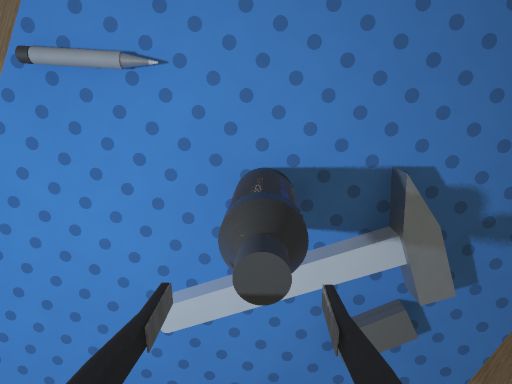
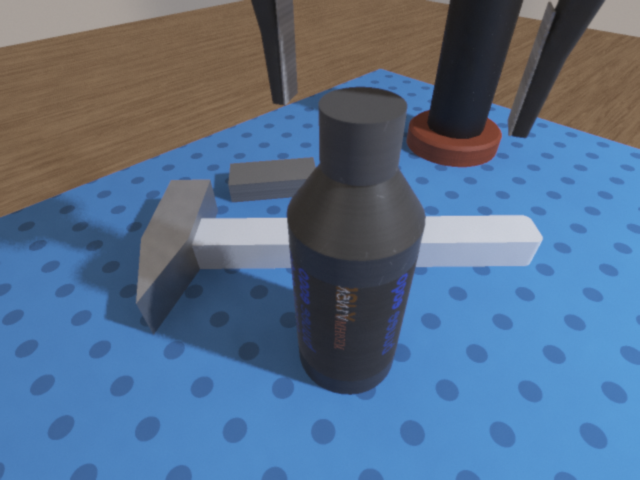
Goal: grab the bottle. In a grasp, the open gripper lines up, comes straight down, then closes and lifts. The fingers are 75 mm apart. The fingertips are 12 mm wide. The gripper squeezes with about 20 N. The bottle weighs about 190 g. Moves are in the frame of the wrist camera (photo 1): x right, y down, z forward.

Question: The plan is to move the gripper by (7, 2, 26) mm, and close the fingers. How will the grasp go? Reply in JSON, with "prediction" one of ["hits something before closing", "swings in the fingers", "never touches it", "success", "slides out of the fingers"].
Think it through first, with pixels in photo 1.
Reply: Open fingertips: (196, 283) and (325, 284)
Their height above the table: 113 mm
Way in: clear.
The fingers overlap it by 5 mm from their tips.
They meet a corner or a slope.
That's too steep for friction to hold.
Answer: {"prediction": "slides out of the fingers"}

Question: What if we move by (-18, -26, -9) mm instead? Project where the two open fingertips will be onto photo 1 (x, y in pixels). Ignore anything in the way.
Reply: (129, 244) and (287, 245)

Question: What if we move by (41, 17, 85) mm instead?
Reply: (254, 279) and (353, 280)

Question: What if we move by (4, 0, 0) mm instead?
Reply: (179, 293) and (329, 295)
